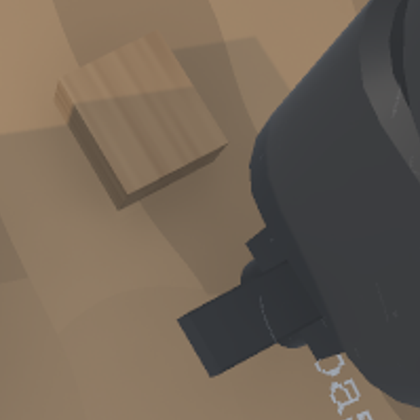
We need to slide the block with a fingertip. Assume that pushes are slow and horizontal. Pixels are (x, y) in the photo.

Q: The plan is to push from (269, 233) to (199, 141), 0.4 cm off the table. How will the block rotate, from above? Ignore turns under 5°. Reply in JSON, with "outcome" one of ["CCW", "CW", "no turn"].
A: {"outcome": "CCW"}
